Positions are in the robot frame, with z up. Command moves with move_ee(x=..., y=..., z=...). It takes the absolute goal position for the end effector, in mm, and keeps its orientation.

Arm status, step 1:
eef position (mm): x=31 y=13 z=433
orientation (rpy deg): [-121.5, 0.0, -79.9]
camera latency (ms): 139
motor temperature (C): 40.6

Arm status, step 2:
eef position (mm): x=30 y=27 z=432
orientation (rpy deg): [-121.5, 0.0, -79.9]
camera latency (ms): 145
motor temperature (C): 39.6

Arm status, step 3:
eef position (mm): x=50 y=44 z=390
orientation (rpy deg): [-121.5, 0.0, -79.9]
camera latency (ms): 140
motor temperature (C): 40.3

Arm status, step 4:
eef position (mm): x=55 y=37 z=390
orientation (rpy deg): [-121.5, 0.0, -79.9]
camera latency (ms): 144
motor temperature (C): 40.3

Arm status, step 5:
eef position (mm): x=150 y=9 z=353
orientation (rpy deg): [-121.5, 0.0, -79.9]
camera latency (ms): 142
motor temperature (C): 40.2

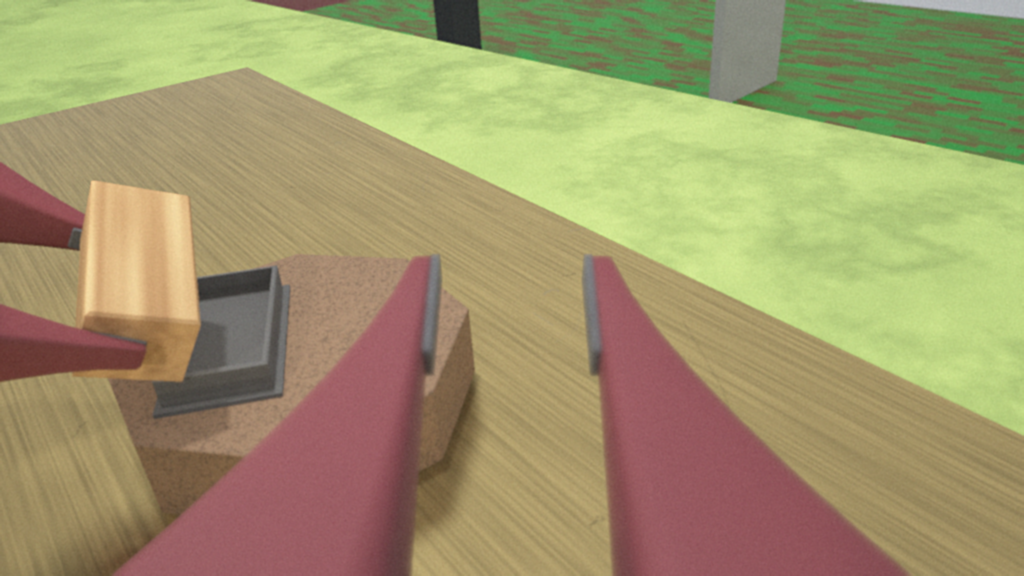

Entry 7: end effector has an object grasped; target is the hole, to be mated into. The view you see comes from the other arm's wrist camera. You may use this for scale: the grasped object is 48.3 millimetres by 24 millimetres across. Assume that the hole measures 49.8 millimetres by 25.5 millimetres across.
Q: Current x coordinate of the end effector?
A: 150
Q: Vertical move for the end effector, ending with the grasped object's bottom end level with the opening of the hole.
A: move_ee(x=150, y=9, z=342)
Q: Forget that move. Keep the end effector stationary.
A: move_ee(x=150, y=9, z=353)
